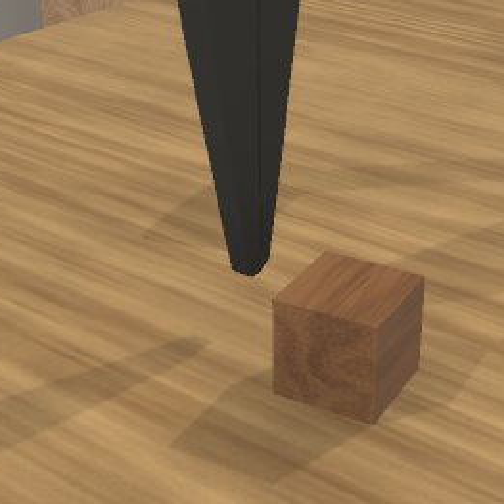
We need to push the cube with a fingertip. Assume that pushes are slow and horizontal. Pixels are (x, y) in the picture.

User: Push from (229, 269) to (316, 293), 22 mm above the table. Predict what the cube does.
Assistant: It slides along with almost no turn.
